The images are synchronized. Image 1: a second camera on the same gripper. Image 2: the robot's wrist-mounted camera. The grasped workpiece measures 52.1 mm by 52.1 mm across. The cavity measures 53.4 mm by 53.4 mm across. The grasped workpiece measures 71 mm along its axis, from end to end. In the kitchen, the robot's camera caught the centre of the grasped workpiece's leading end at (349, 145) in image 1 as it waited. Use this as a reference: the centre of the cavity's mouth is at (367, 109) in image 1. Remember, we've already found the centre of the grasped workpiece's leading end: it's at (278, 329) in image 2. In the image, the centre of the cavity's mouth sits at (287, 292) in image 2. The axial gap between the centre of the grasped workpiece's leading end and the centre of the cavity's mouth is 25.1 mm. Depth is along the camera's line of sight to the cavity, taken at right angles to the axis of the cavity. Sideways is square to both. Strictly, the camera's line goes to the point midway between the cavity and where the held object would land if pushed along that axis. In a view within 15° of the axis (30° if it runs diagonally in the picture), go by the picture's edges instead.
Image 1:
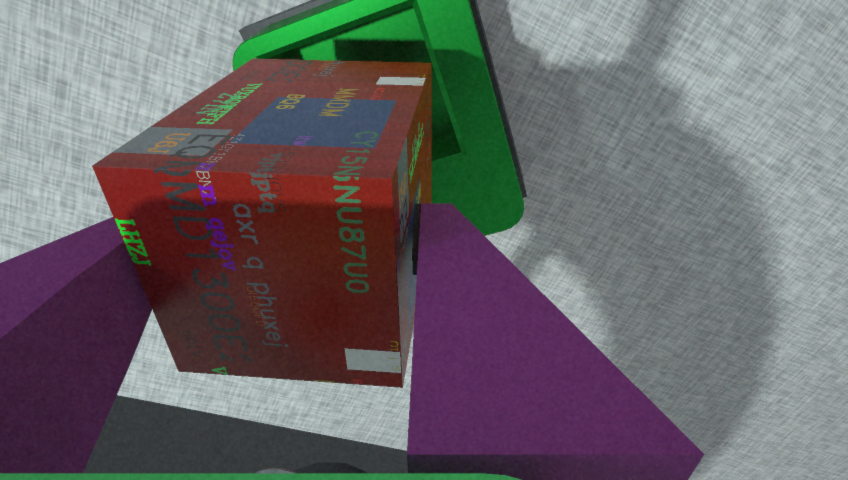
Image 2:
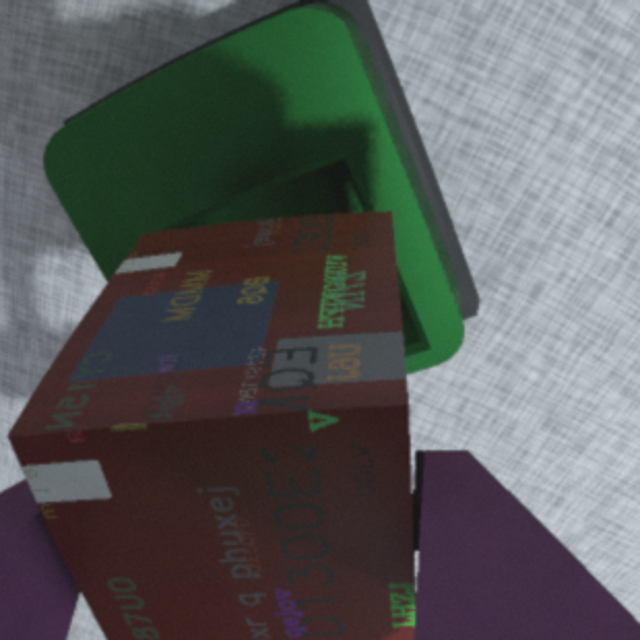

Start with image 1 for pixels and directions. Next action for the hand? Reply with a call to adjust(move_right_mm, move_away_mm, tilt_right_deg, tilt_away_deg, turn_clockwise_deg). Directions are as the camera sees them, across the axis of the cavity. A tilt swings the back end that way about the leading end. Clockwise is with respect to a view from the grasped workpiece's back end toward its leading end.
adjust(1.1, -3.5, 3, -2, -19)
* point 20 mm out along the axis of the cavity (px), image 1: (358, 131)
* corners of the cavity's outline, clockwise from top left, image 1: (263, 60), (412, 5), (461, 154), (331, 193)
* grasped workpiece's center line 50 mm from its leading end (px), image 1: (300, 232)
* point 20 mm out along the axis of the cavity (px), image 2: (273, 329)
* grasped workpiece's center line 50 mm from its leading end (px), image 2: (249, 474)
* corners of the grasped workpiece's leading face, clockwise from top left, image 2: (144, 233), (392, 210), (400, 417), (190, 431)
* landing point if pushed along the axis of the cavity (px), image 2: (295, 282)
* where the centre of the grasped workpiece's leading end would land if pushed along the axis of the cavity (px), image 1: (360, 117)

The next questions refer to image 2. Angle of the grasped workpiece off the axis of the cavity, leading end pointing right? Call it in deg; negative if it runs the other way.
-3

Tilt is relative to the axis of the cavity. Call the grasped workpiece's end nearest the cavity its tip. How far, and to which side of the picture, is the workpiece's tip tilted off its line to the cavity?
3° to the left
